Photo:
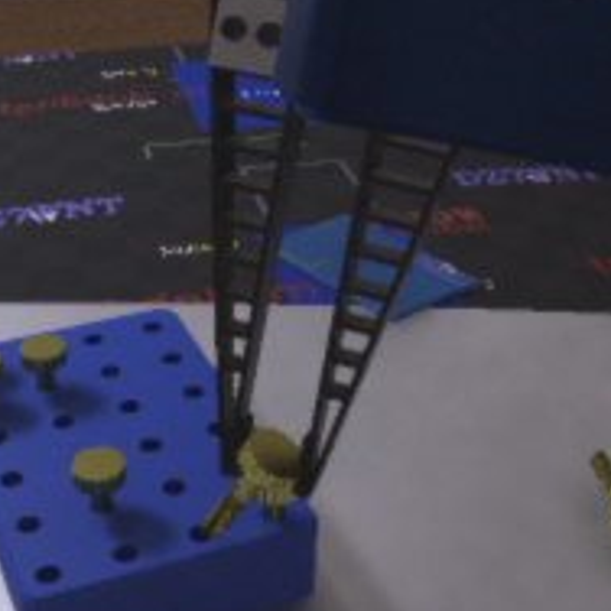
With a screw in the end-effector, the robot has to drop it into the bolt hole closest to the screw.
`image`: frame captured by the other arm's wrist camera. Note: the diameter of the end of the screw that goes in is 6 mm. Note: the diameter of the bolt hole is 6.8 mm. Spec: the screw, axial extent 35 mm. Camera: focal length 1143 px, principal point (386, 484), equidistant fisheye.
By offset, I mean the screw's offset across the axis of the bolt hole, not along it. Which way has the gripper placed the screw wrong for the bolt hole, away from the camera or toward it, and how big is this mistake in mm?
Toward the camera, 2.5 mm.
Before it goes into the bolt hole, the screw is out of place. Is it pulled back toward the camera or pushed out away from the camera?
Pulled back
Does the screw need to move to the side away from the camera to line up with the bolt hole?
Yes
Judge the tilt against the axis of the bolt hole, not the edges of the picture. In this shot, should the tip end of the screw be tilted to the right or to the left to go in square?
It should be tilted to the right.
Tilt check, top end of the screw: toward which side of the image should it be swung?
Left
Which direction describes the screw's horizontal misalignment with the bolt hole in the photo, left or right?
Right
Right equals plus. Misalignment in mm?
3.0 mm
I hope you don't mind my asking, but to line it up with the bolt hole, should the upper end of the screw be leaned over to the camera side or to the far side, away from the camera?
Far side
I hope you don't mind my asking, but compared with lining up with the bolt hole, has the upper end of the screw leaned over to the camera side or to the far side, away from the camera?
Camera side
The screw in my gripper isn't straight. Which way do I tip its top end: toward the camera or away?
Away from the camera.
